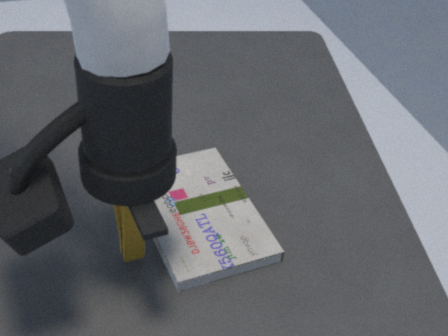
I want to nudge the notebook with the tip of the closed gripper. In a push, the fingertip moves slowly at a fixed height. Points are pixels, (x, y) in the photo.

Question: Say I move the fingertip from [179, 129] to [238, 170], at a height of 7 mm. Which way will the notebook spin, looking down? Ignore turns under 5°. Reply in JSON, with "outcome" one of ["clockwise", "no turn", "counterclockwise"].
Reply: {"outcome": "clockwise"}
